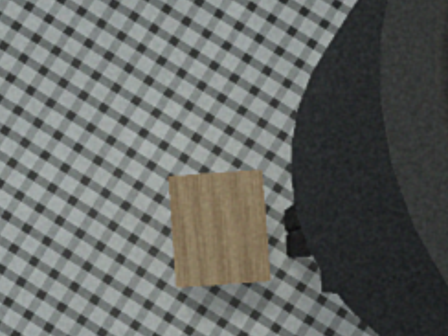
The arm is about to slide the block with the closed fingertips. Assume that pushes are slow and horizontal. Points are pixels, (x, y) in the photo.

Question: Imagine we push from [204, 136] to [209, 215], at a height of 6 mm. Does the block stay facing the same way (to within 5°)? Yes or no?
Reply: Yes
